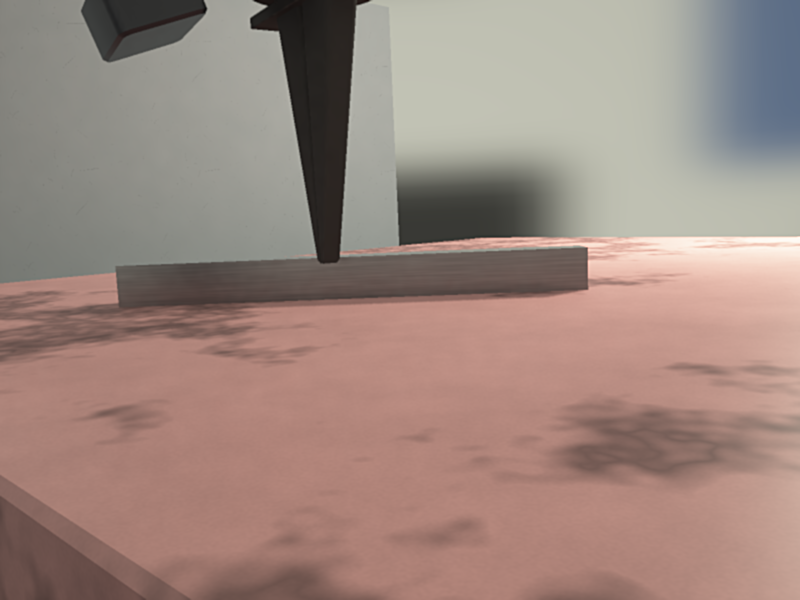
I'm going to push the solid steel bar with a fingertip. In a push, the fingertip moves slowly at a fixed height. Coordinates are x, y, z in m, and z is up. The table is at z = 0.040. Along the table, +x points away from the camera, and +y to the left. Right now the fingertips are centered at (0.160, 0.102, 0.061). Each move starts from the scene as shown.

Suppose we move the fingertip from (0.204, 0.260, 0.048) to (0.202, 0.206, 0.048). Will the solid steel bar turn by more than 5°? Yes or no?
No

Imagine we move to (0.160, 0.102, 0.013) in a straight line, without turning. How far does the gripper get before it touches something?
About 0.022 m

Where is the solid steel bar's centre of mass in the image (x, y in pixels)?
(351, 275)

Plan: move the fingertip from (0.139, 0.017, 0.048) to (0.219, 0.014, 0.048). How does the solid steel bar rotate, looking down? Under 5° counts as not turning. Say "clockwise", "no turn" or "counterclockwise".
counterclockwise

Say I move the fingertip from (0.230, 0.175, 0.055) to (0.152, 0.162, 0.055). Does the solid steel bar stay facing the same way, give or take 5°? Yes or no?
No

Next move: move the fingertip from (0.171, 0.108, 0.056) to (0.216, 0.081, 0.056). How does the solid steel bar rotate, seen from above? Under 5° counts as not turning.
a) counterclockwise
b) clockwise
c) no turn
c
